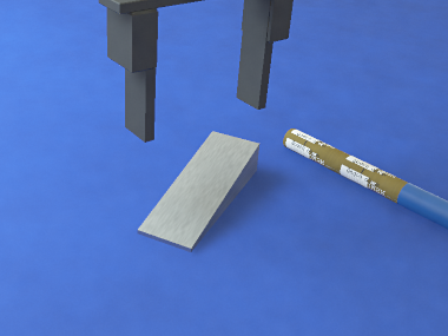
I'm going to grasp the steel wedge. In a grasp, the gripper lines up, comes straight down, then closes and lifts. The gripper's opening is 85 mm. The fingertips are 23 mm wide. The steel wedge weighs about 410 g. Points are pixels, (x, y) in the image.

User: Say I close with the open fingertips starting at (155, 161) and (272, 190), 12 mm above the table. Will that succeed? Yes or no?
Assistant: Yes
